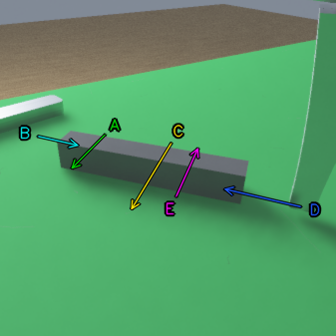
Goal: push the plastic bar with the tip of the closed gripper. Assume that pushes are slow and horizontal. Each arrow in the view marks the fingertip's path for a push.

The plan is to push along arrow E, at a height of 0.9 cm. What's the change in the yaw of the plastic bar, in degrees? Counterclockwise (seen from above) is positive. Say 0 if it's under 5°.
42
